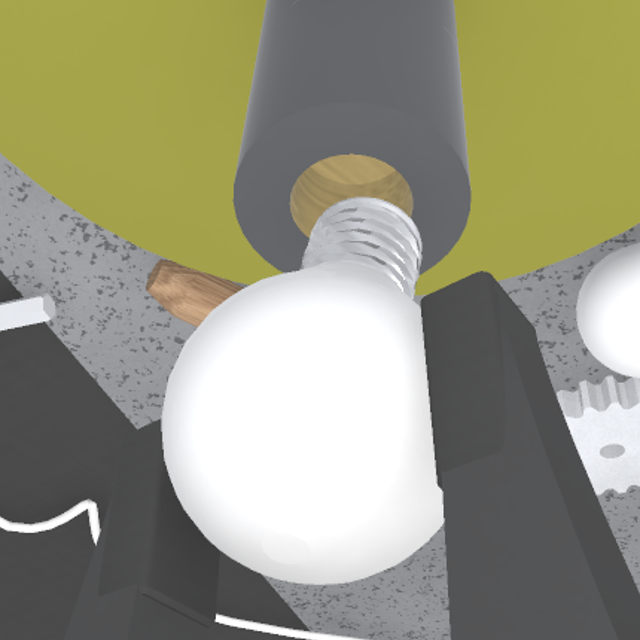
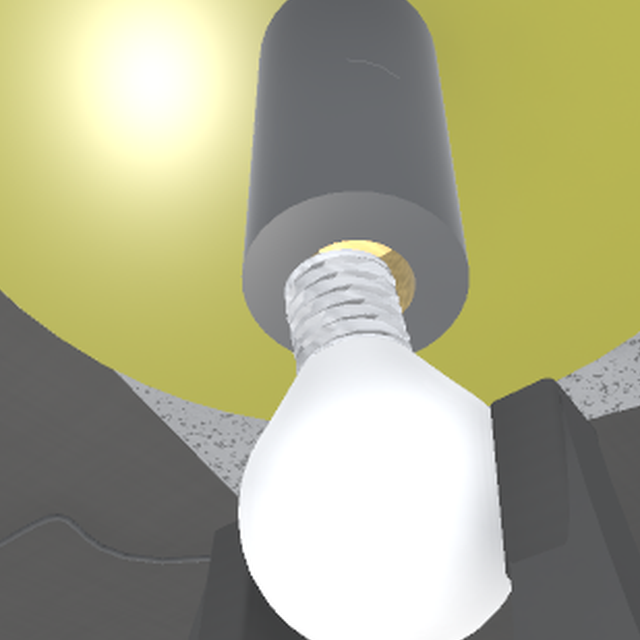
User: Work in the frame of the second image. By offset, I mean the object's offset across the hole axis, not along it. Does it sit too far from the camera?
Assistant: No.
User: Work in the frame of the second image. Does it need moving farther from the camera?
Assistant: Yes.
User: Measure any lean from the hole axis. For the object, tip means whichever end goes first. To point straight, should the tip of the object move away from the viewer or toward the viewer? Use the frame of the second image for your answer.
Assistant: away
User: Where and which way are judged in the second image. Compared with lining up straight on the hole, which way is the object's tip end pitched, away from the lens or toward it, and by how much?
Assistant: Toward the lens, 6.1°
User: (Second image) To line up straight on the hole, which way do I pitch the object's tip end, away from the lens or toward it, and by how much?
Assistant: Away from the lens, 6.1°
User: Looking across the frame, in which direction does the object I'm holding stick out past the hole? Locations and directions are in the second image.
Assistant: To the left.
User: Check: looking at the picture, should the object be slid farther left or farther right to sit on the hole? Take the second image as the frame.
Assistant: Farther right
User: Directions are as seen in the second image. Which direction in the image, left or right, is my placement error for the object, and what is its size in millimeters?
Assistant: Left, 2 mm
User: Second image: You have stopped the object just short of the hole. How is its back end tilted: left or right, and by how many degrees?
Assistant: Right, 8.1°
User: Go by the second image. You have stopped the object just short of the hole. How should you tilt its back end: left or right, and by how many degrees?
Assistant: Left, 8.1°
